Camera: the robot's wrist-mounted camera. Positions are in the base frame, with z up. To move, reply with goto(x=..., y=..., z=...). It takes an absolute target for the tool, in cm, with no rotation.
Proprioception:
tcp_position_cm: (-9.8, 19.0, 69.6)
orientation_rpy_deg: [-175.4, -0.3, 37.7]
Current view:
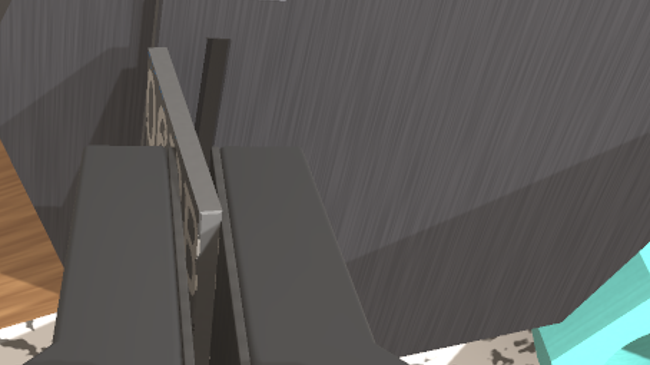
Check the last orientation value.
[-175.4, -0.3, 37.7]
